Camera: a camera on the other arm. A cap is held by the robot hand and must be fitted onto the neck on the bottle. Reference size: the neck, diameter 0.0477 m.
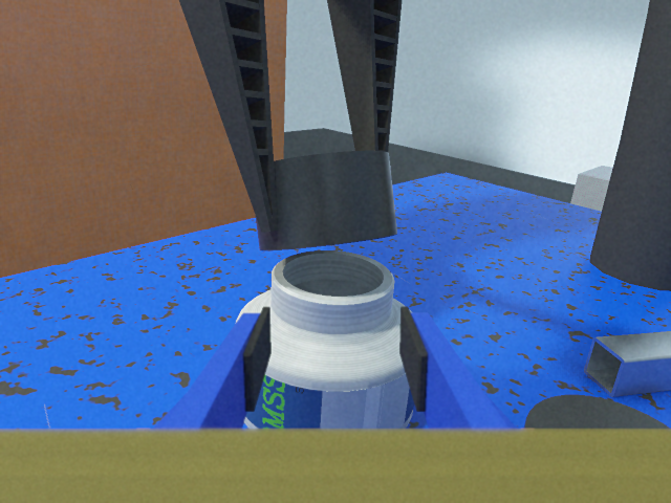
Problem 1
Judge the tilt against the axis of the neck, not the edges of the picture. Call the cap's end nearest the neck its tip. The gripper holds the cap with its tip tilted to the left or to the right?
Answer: The tip is tilted to the right.
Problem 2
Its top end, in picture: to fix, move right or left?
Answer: right
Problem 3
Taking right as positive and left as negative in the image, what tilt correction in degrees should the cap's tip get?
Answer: -10°
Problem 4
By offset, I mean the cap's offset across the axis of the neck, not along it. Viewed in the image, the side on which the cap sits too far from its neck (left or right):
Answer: Left
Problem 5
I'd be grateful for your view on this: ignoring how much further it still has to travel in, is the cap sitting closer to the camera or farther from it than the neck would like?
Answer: farther
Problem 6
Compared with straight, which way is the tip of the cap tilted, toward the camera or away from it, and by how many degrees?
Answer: Toward the camera, 19°
